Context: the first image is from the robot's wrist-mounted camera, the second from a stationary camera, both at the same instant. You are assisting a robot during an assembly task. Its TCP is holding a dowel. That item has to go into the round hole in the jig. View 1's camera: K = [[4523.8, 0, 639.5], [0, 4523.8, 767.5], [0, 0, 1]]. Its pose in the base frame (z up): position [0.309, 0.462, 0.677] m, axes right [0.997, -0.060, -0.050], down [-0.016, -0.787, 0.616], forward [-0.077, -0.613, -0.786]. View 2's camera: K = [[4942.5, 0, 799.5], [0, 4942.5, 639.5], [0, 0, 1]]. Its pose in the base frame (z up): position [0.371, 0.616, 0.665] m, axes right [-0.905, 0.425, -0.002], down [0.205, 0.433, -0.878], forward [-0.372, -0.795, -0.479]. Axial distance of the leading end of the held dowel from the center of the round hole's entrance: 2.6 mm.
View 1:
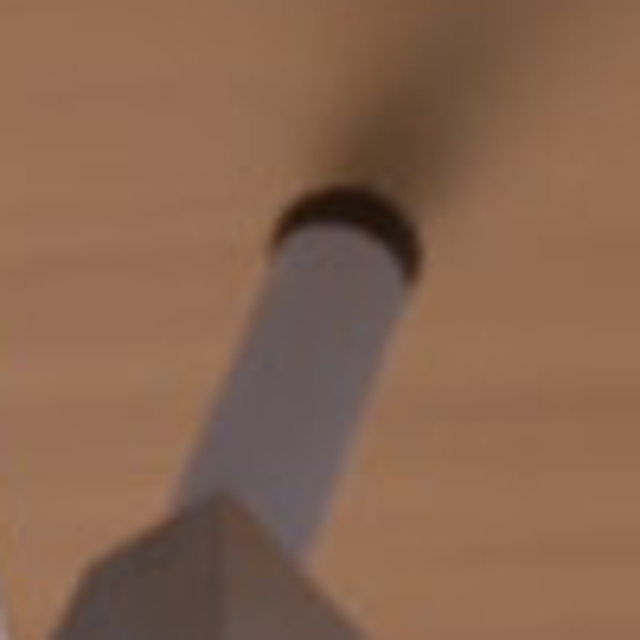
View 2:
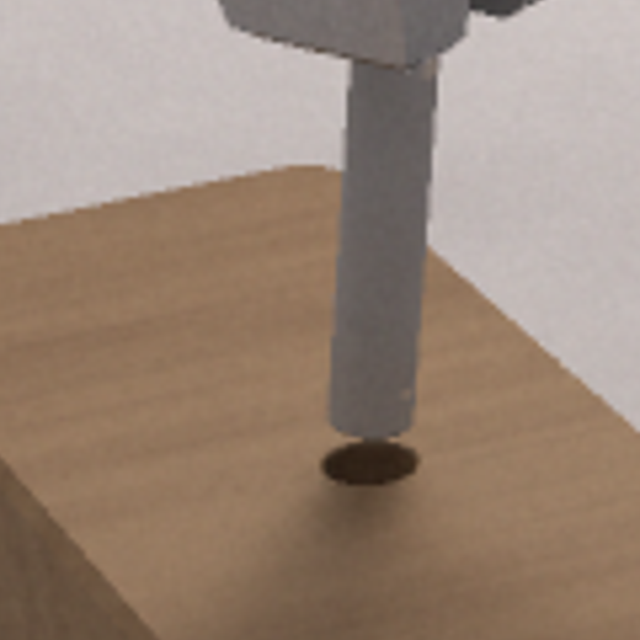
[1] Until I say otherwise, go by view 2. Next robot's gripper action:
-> Tilt the dowel's back end 6° left and 6° toward the camera, pivoting on its tip. Move the dowel 1 mm away from the camera. Then guide it straight in.
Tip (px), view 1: (339, 279)
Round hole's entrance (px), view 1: (346, 253)
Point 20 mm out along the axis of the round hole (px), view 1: (283, 578)
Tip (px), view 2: (369, 425)
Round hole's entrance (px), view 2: (369, 462)
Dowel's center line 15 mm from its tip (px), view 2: (387, 172)
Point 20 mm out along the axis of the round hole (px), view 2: (353, 137)
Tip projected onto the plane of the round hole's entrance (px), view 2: (371, 467)
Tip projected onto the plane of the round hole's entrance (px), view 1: (347, 240)
